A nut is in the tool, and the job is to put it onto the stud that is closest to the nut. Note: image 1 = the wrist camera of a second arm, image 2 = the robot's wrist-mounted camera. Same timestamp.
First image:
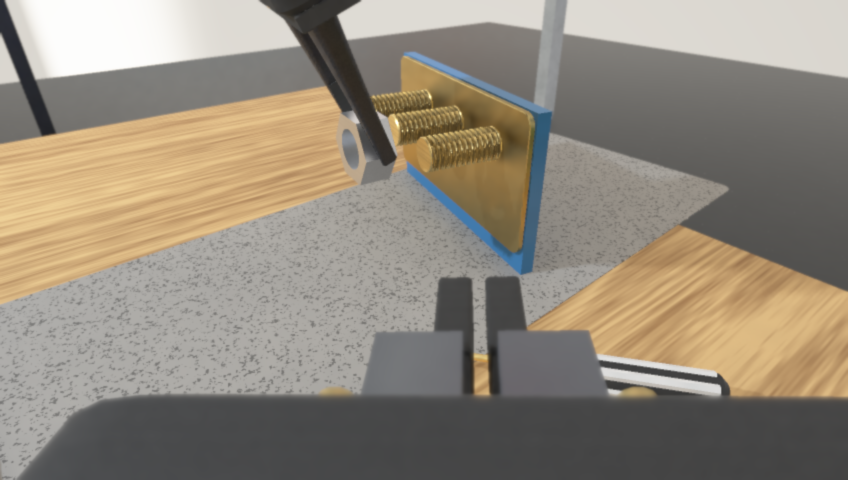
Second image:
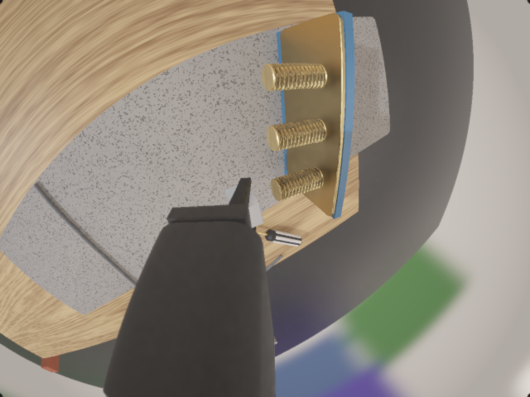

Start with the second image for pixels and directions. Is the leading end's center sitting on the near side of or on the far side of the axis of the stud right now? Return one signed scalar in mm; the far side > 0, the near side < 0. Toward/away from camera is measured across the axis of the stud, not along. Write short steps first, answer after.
The second image: leading end at [253, 201], stud at [275, 190]
The first image: leading end at [380, 143], stud at [423, 155]
Let g be the gap along the axis, d the offset away from the second image's camera, and s the offset downward in the second image
s ≈ 3.0 mm
In the second image it looks 17.9 mm out along the axis: 0.94 g + 0.35 d = 17.9
In the first image it looks -9.7 mm across the axis (down is positive): 0.98 d - 0.21 s = -9.7
Solving: g = 22.5 mm, d = -9.3 mm
Answer: -9.3
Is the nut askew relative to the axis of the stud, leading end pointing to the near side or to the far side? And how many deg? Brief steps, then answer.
If it were straight, the nut would be seen about 76° from end-on
It's seen about 80° from end-on
Its rear end leans 80 - 76 = 4° to the far side, so its leading end points to the near side
Answer: 4 deg to the near side
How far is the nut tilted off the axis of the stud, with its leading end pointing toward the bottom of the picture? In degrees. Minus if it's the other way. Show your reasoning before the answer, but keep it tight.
Leading end at [253, 201]
10 mm back along its center line: [240, 206]
If it were straight, that would be at [240, 205]
The difference has a component of 1.2 px toward the bottom of the picture
At about 1.36 px/mm, that's 1.2 / 1.36 = 0.9 mm
Its rear end leans asin(0.9 / 10) = 5° that way, so its leading end points toward the top of the picture
Answer: -5
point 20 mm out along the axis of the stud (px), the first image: [388, 161]
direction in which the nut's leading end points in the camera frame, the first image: [0.86, -0.27, 0.44]
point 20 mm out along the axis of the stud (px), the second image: [252, 197]
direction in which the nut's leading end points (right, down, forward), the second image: [0.90, -0.38, 0.23]
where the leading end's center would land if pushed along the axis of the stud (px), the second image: [280, 192]
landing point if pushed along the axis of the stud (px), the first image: [421, 136]
